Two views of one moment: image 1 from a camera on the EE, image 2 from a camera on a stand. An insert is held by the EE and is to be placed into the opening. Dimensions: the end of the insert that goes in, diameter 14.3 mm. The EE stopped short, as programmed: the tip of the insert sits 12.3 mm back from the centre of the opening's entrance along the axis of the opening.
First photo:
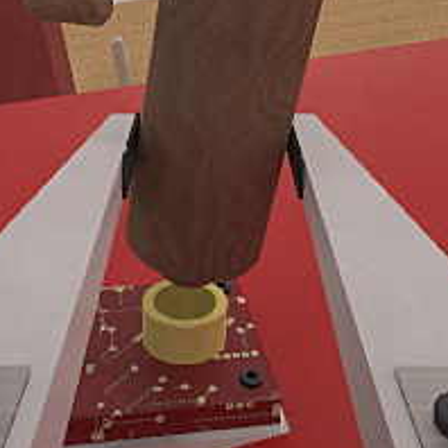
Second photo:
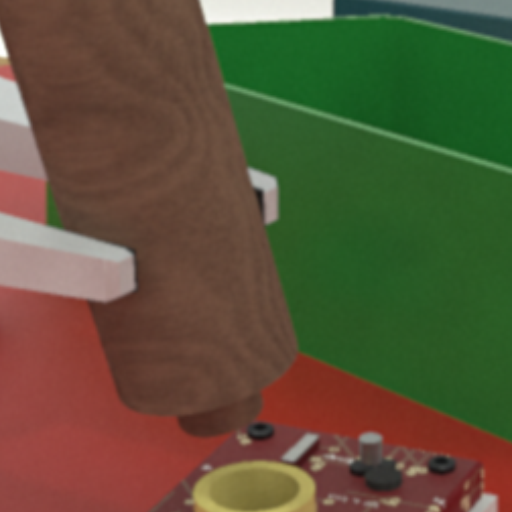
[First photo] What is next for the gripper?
Swing the insert's rear end 7 degrees left and 9 degrees to the far side, pivoting on its tip. Move the insert 5 mm to the far side. Then push it straight in.

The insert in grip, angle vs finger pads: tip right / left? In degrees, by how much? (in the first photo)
10 degrees left
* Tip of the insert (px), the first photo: [187, 266]
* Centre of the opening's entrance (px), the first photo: [185, 300]
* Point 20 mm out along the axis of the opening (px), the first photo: [187, 223]
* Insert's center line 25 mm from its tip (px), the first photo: [205, 173]
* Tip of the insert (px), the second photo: [222, 416]
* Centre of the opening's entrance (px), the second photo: [254, 489]
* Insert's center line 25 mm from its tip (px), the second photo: [180, 279]
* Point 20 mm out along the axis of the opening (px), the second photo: [247, 379]
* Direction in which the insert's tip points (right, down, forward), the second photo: [0.23, 0.84, 0.49]
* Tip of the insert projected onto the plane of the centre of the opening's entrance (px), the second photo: [226, 482]
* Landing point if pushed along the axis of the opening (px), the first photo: [186, 314]
